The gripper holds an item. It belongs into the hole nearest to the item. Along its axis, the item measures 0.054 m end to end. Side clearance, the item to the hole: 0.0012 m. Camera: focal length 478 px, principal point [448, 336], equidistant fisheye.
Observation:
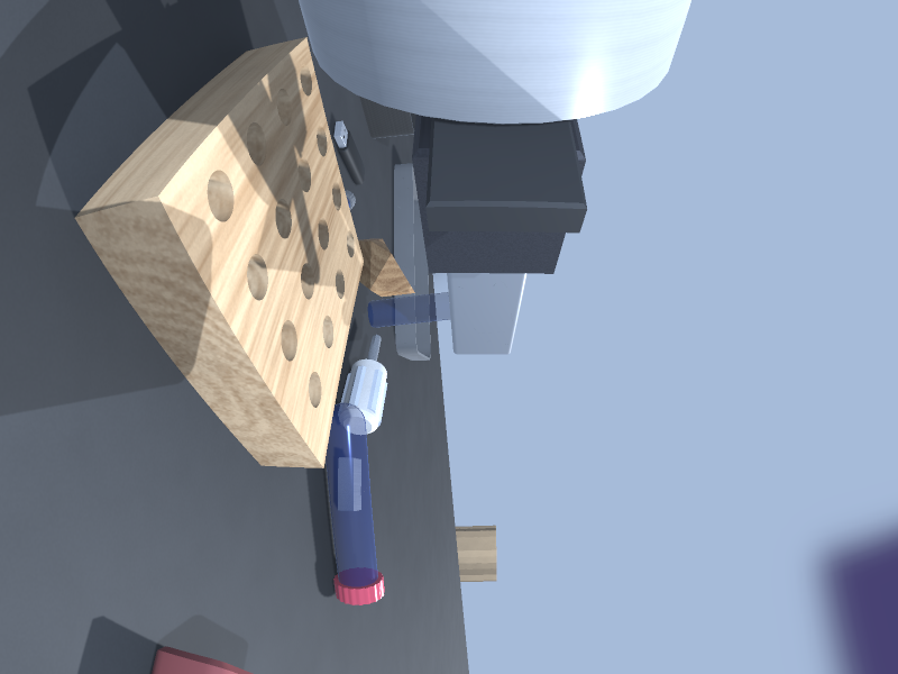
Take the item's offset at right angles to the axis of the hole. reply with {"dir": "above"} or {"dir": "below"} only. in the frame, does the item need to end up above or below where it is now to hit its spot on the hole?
{"dir": "below"}
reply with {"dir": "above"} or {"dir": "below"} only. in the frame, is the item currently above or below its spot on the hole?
{"dir": "above"}
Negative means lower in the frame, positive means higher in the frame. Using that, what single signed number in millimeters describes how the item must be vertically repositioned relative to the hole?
-5.6 mm
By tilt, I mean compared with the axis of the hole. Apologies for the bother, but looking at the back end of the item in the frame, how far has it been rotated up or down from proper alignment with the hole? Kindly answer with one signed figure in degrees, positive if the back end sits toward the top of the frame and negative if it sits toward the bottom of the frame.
+3°
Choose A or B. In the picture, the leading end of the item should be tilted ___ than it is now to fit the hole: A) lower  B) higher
B
